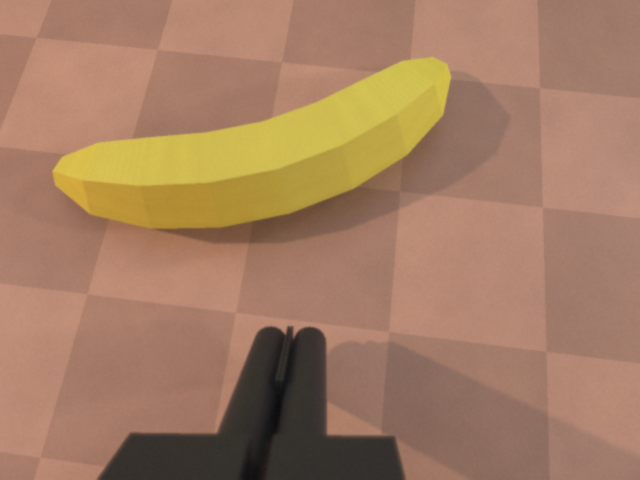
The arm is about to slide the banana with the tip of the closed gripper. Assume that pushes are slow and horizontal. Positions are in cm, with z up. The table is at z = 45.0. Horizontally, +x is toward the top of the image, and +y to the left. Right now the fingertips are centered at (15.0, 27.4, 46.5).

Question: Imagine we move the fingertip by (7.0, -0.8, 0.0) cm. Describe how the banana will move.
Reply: It slides, and turns counterclockwise by about 20° (seen from above).

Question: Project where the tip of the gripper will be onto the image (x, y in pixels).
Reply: (317, 151)

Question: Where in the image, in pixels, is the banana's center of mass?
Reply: (270, 154)

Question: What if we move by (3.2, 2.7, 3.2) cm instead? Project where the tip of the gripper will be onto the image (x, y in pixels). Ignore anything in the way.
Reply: (183, 218)
